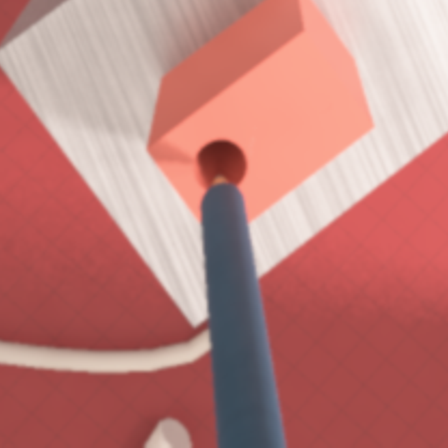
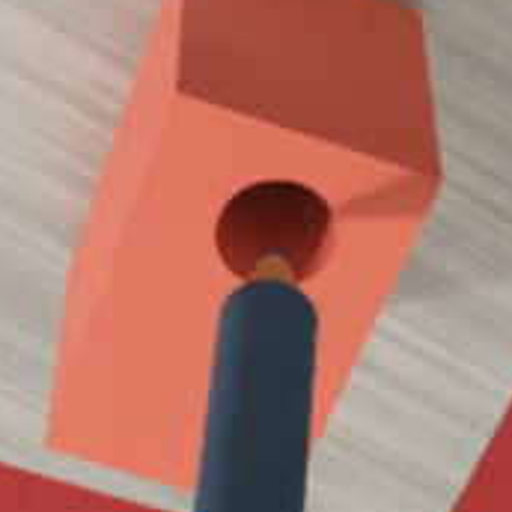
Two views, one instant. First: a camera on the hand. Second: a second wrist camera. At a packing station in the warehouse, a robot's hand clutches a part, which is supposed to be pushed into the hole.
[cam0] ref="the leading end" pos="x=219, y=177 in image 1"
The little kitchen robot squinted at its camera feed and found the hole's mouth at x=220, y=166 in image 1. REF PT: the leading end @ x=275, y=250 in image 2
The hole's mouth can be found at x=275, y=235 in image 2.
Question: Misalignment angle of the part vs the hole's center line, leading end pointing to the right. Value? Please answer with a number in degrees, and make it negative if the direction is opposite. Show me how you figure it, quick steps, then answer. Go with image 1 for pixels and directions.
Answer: Leading end at x=219, y=177
50 mm back along its center line: x=236, y=318
If it were straight, that would be at x=211, y=327
The difference has a component of 24.4 px to the right
At about 5.67 px/mm, that's 24.4 / 5.67 = 4.3 mm
Its rear end leans asin(4.3 / 50) = 5° that way, so its leading end points to the left
So: -5
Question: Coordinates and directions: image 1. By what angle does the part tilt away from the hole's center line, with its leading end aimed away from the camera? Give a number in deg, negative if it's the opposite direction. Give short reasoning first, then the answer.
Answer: Leading end at x=219, y=177
50 mm back along its center line: x=236, y=318
If it were straight, that would be at x=211, y=327
The difference has a component of 7.6 px nearer to the camera
At about 5.73 px/mm, that's 7.6 / 5.73 = 1.3 mm
Its rear end leans asin(1.3 / 50) = 1° that way, so its leading end points further from the camera
So: 1
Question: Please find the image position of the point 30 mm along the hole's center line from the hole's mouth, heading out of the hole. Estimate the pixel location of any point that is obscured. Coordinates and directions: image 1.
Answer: x=216, y=242
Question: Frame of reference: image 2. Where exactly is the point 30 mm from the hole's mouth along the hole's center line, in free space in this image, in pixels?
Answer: x=277, y=397
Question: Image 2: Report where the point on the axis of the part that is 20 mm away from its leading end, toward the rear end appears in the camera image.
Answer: x=263, y=368
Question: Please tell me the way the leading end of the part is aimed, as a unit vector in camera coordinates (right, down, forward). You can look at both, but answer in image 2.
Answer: [0.11, -0.71, 0.69]
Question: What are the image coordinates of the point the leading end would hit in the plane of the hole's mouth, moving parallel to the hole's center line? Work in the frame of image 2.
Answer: x=275, y=230
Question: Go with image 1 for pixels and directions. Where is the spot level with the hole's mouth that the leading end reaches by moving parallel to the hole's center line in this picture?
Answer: x=219, y=168
